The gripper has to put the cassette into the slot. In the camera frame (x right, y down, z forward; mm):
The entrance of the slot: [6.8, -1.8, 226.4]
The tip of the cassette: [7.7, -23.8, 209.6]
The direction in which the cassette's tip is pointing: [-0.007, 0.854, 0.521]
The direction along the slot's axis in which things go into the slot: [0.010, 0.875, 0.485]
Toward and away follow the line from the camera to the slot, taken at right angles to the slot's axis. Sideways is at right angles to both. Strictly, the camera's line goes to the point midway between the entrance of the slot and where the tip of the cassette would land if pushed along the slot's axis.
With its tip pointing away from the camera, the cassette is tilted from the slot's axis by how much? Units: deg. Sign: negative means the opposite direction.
2
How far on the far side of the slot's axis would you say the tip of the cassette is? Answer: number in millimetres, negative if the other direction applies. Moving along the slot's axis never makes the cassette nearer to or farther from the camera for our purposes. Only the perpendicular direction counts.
-4.1
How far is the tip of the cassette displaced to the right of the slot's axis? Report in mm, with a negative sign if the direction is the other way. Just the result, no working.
1.3
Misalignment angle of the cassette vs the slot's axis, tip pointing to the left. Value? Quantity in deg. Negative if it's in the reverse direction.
1
